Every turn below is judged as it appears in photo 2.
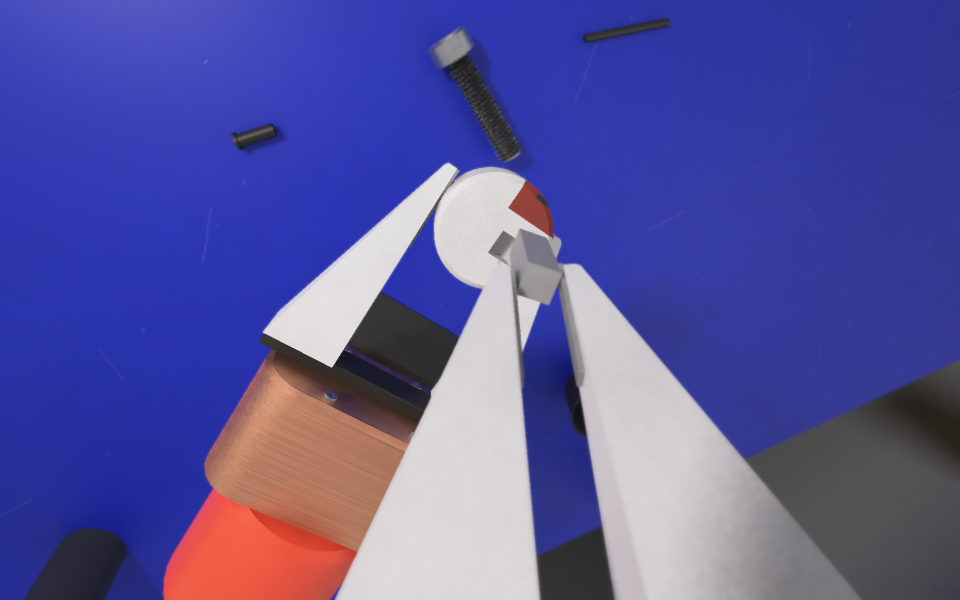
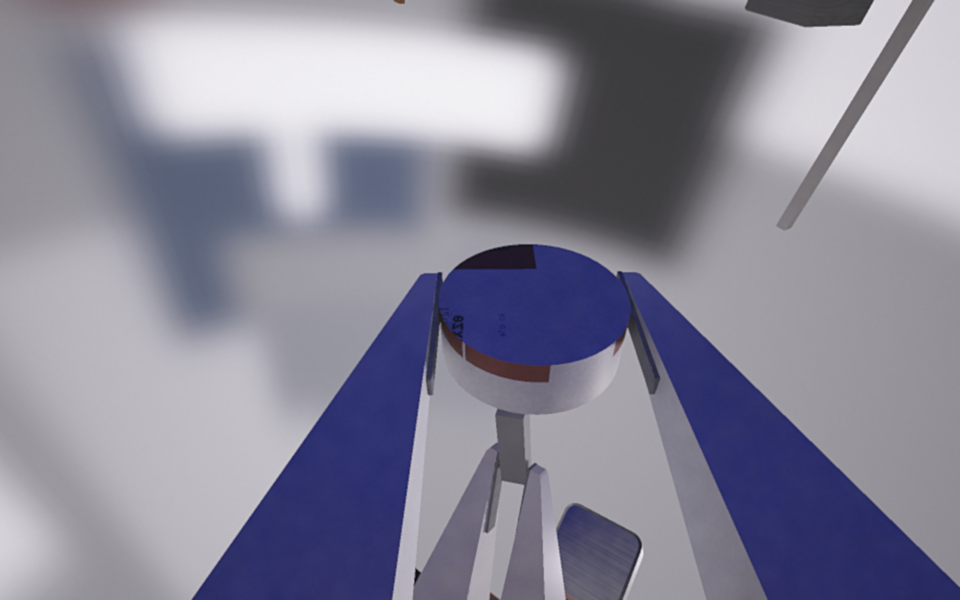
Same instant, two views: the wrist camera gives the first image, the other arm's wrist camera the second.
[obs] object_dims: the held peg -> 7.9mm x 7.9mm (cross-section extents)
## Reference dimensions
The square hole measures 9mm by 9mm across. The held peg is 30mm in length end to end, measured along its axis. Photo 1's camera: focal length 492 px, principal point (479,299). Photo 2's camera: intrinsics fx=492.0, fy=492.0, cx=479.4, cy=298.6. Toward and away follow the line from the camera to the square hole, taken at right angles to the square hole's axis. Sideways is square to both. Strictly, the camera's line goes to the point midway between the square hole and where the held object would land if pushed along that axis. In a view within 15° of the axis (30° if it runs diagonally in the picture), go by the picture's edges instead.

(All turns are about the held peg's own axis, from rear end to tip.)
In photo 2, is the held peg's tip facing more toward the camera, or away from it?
toward
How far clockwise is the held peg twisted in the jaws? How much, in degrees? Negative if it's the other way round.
-21
